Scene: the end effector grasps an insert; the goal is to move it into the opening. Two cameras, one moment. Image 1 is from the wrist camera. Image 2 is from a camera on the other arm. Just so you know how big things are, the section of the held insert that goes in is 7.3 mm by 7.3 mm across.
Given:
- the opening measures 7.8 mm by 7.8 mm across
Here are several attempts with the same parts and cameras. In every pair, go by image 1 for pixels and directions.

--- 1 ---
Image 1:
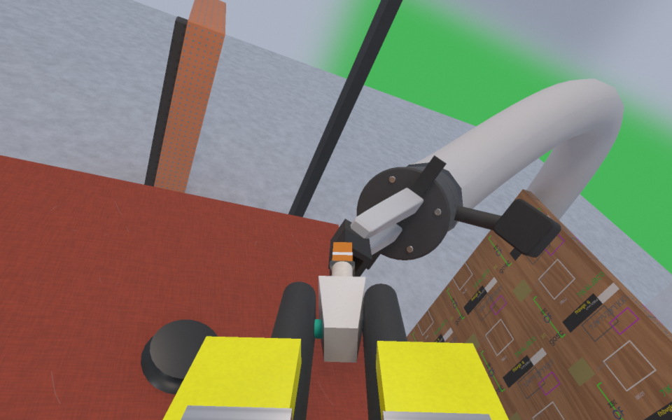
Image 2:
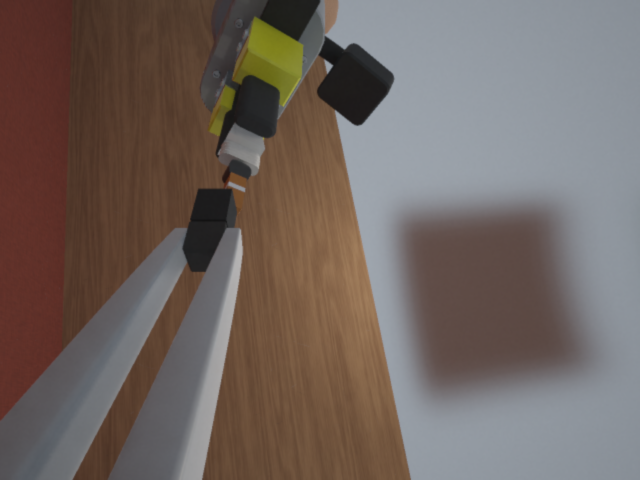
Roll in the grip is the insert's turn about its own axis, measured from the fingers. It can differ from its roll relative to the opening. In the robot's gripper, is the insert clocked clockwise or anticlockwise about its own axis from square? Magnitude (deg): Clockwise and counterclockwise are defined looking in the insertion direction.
0 deg
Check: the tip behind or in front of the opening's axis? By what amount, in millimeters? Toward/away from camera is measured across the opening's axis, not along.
6.3 mm in front
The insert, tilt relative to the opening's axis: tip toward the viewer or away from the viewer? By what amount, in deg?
0 deg
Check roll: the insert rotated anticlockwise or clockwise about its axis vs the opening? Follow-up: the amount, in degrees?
31 deg anticlockwise
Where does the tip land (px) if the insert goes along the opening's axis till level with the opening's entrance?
(342, 250)
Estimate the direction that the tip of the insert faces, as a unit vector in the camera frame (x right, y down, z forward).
[0.02, -0.32, 0.95]
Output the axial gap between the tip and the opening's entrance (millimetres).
0.2

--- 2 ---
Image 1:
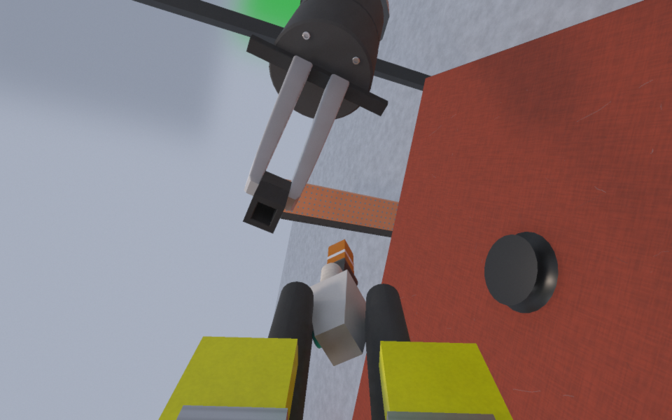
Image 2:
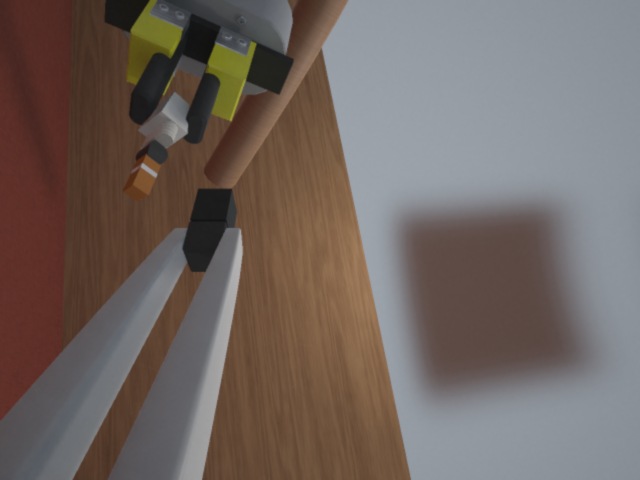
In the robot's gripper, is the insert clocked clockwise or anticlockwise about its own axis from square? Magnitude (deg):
29 deg anticlockwise
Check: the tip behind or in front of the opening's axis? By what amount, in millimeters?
9.1 mm behind
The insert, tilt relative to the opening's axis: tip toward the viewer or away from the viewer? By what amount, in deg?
4 deg away
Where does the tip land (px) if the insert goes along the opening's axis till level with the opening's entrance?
(340, 245)
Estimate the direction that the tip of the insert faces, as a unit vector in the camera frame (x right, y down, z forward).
[0.02, -0.32, 0.95]
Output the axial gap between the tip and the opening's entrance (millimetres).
3.9

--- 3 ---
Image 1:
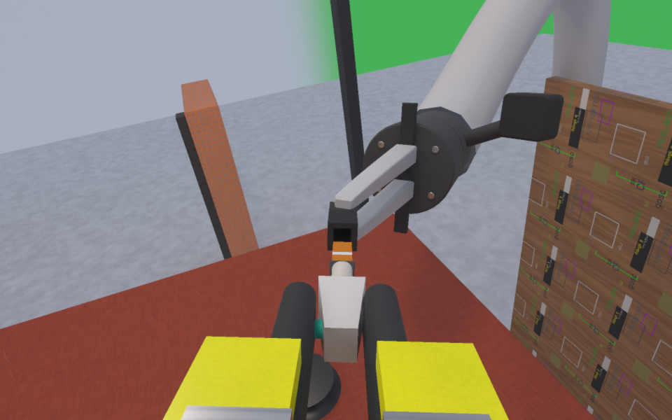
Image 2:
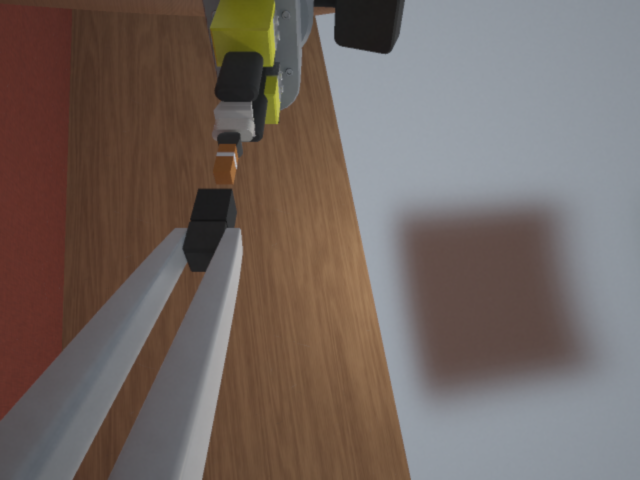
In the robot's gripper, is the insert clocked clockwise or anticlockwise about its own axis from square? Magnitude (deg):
0 deg
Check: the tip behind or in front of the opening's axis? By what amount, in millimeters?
0.0 mm
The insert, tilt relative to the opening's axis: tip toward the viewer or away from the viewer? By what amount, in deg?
0 deg
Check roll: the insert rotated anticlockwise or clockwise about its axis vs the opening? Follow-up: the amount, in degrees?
0 deg
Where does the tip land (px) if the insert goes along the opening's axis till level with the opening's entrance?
(342, 237)
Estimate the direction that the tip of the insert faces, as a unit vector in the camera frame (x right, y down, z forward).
[0.02, -0.32, 0.95]
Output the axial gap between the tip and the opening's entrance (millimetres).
13.3

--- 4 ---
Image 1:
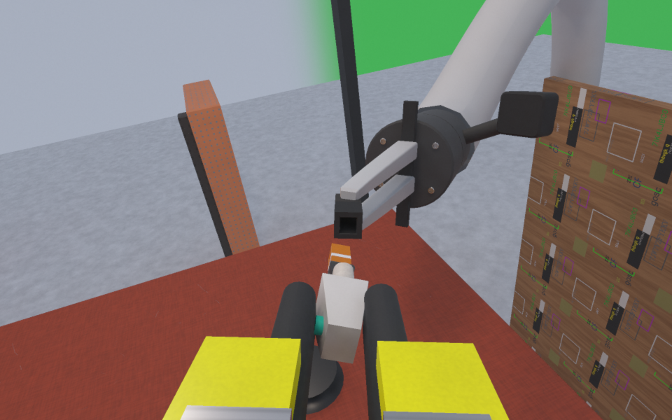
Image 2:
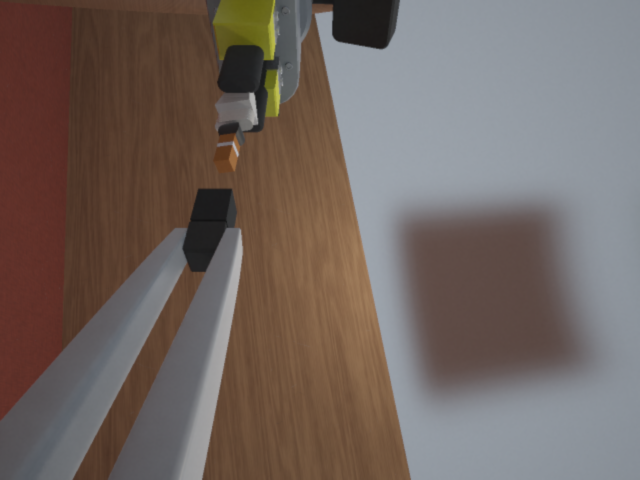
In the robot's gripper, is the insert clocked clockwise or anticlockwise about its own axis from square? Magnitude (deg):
10 deg clockwise
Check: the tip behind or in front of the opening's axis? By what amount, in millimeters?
2.0 mm behind
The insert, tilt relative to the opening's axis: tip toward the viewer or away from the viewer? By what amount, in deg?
1 deg away
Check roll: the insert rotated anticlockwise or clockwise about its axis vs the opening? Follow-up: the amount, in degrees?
10 deg clockwise
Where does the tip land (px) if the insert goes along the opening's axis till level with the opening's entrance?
(339, 229)
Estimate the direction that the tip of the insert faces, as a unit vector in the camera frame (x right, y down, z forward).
[0.00, -0.30, 0.95]
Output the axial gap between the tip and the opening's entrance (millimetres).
25.4

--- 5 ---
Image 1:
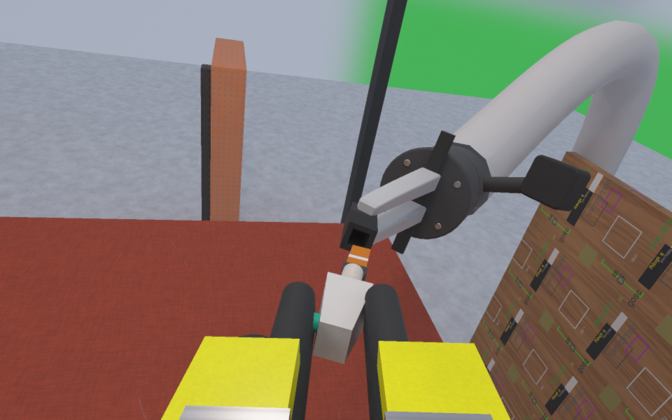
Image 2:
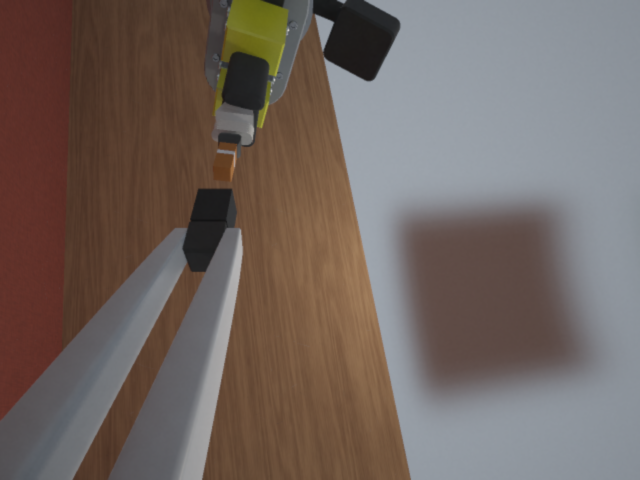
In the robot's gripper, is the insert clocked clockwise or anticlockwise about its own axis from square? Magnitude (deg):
10 deg clockwise
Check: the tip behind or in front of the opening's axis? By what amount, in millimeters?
0.7 mm behind
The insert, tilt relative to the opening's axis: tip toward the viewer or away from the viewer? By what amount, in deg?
1 deg away
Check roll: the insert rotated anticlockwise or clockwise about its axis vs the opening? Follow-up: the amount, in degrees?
8 deg anticlockwise
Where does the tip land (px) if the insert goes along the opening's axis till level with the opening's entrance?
(360, 241)
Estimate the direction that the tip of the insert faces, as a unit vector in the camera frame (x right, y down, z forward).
[0.18, -0.28, 0.94]
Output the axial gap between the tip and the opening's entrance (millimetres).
14.4
